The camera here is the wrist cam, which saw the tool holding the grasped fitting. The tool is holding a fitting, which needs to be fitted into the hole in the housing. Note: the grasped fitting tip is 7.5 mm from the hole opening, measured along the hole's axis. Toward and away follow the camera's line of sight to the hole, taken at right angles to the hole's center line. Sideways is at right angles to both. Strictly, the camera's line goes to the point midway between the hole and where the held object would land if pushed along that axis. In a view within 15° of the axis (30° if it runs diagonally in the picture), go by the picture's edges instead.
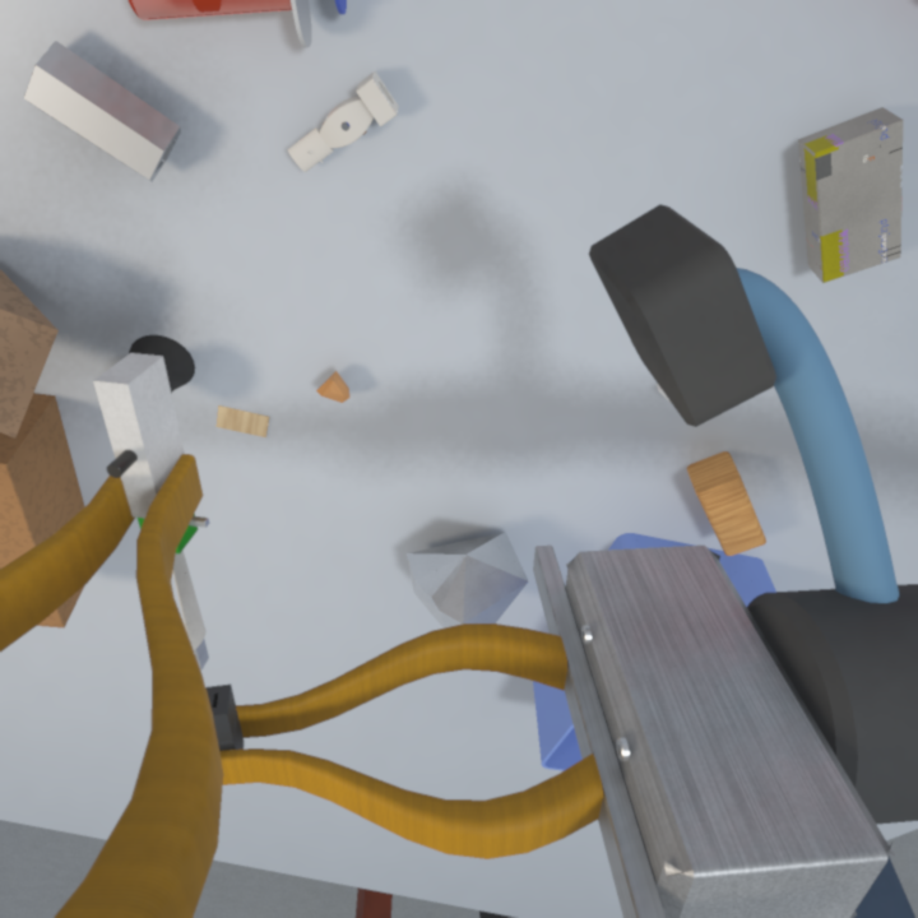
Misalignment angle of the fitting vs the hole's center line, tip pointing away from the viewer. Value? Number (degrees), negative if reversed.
0
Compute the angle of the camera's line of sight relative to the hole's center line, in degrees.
41
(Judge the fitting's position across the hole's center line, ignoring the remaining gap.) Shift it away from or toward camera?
Toward
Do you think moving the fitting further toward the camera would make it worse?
No
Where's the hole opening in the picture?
(215, 700)
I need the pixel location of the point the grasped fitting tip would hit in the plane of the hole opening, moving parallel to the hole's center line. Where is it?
(209, 685)
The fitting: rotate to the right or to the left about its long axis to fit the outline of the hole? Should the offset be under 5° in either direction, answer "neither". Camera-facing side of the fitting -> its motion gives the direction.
Right
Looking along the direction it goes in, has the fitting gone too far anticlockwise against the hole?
No
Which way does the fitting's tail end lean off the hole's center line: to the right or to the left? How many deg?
0°
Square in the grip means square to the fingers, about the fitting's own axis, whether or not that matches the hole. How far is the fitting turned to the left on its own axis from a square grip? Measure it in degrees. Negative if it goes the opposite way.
10
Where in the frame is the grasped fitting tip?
(204, 664)
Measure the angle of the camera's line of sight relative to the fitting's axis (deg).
43
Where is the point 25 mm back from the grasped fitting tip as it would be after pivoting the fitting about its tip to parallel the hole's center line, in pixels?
(183, 583)
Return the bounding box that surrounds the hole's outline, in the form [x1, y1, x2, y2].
[212, 693, 218, 707]
